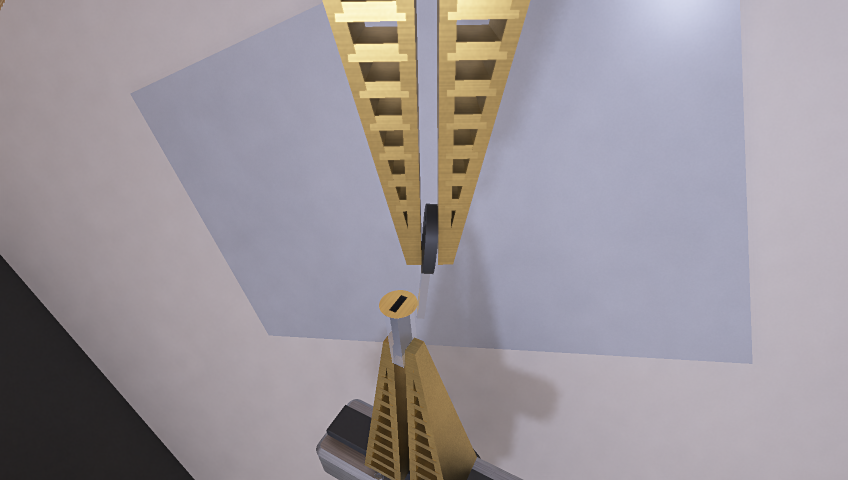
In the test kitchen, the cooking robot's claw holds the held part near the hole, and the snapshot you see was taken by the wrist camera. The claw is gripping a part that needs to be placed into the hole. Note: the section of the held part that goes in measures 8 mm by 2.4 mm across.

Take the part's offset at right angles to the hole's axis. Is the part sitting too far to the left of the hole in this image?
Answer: No

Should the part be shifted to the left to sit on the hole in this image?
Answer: Yes

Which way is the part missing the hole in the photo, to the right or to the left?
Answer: It's missing it to the right.

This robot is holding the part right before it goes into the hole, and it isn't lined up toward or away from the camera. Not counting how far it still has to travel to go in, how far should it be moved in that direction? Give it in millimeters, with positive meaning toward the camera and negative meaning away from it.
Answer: -7.4 mm

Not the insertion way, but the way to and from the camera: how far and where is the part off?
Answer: 7.4 mm too close to the camera

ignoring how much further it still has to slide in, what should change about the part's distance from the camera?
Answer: make it farther

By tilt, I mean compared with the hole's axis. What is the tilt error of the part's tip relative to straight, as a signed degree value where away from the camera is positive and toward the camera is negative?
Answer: +4°

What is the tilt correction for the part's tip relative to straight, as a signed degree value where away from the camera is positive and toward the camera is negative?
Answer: -4°

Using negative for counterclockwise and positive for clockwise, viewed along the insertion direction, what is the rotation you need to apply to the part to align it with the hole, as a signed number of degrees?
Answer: +29°

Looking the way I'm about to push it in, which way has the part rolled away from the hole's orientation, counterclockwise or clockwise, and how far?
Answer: Counterclockwise, 29°.

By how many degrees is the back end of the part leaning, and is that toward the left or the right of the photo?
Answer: 8°, toward the right.
